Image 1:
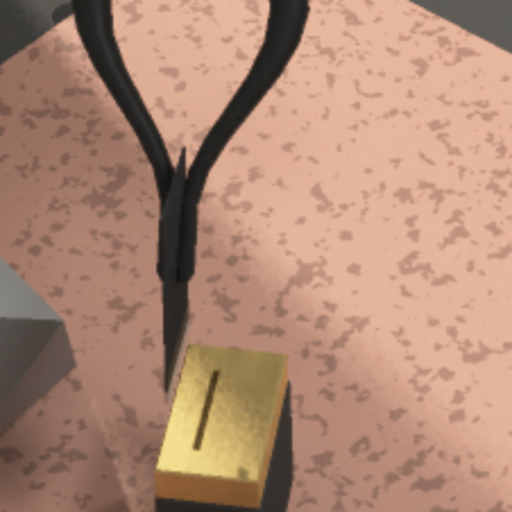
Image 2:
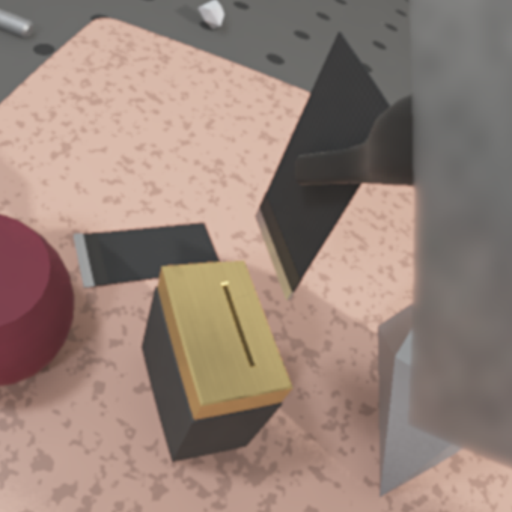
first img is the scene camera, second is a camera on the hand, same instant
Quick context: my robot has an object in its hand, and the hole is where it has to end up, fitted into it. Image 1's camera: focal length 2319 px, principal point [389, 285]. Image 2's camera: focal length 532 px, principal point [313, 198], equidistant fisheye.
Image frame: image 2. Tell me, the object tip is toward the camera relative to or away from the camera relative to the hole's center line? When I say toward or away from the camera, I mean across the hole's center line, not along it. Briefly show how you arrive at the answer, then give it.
Image 2: bottom at [271, 256], hole at [238, 323]
Image 1: bottom at [177, 365], hole at [206, 408]
Let g be the gap along the axis, d the offset away from image 2's camera, and s the offset to the right in image 2
s ≈ -0.2 mm
In image 2 it looks 18.9 mm out along the axis: 0.56 g + 0.83 d = 18.9
In image 1 it looks 10.9 mm out along the axis: 0.66 g - 0.44 d + 0.61 s = 10.9
Solving: g = 22.0 mm, d = 7.9 mm
So: away

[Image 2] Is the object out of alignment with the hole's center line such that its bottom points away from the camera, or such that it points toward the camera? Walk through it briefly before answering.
Bottom at [271, 256]
50 mm back along its center line: [349, 107]
If it were straight, that would be at [350, 99]
The difference has a component of 7.5 px toward the camera
At about 2.52 px/mm, that's 7.5 / 2.52 = 3.0 mm
Its top leans asin(3.0 / 50) = 3° that way, so its bottom points away from the camera
So: away
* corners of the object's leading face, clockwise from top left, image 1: [185, 328], [189, 329], [168, 403], [164, 403]
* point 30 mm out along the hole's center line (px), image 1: [200, 327]
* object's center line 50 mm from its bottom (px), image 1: [173, 210]
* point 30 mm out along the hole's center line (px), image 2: [271, 258]
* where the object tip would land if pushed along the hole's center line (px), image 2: [247, 302]
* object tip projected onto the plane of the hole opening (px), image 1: [182, 425]

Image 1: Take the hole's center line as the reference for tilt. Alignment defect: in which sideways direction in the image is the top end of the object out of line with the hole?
Right
